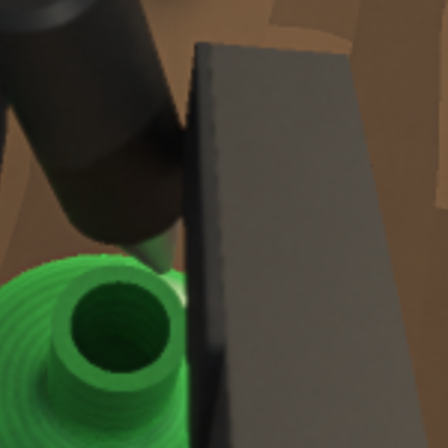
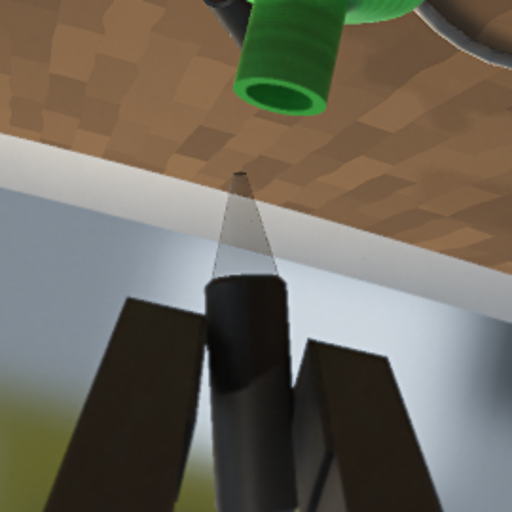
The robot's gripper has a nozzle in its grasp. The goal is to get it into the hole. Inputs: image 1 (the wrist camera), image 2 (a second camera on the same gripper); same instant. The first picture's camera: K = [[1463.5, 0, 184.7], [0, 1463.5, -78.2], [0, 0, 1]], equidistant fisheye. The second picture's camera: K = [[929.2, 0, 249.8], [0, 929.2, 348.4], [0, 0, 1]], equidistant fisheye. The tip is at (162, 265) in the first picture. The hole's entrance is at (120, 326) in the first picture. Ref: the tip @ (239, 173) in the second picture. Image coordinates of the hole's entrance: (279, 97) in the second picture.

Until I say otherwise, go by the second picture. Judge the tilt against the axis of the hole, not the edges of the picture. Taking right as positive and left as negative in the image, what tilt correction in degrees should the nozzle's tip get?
16°
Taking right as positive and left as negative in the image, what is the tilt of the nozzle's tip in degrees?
-16°
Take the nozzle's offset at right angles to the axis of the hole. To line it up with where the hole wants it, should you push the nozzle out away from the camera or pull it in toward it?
Pull in
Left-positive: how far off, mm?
3.3 mm
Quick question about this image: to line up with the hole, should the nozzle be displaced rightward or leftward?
It should be displaced rightward.
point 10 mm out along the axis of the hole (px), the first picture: (126, 289)
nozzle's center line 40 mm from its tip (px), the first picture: (69, 44)
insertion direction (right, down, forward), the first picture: [-0.10, 0.62, 0.78]
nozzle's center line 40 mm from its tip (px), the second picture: (253, 435)
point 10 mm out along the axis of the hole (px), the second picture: (265, 157)
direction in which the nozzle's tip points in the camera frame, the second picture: [-0.05, -1.00, 0.05]
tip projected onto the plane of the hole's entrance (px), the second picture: (257, 95)
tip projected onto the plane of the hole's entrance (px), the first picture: (151, 316)
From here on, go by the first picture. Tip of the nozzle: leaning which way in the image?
Right
